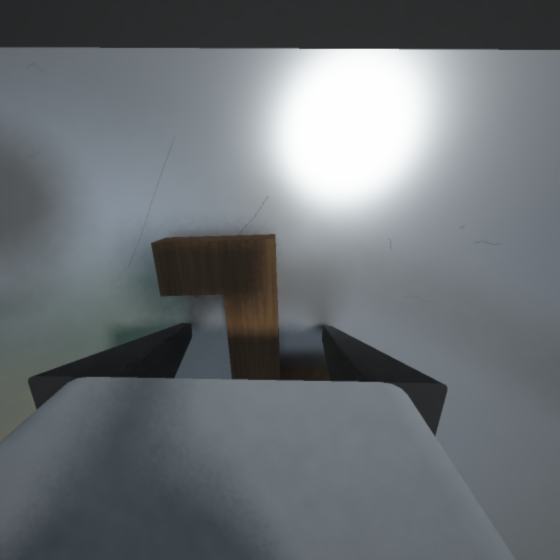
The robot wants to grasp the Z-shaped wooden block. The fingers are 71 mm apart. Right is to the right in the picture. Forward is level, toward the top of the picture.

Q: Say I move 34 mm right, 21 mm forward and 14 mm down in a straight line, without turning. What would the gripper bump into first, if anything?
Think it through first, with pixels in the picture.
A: Path of the gripper's tip: (257, 331) to (317, 286)
Height above the table: 4 mm to -10 mm
After 13 mm, a finger hits the table at (346, 324).
Answer: The table
